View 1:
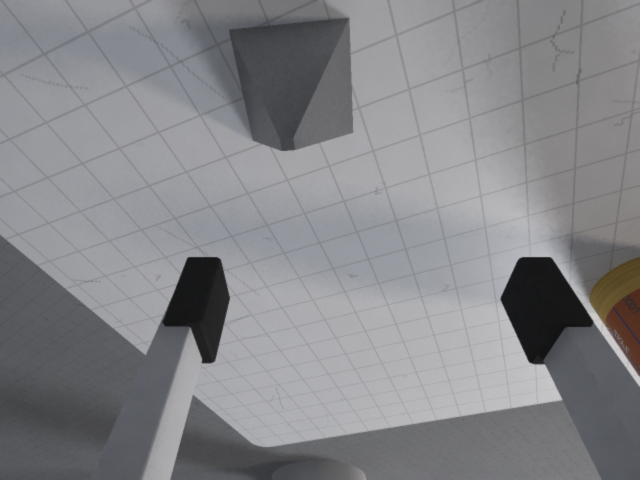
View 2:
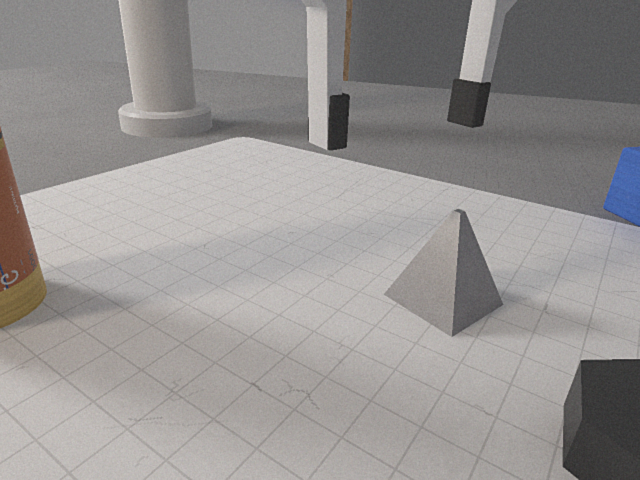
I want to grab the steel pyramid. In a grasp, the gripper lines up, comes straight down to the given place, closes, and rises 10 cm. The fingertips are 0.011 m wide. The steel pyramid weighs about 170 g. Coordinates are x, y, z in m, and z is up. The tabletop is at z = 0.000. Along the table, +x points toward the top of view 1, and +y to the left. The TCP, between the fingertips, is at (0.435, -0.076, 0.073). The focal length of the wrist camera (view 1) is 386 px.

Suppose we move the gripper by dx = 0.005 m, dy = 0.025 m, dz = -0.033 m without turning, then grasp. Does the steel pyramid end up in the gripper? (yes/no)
no
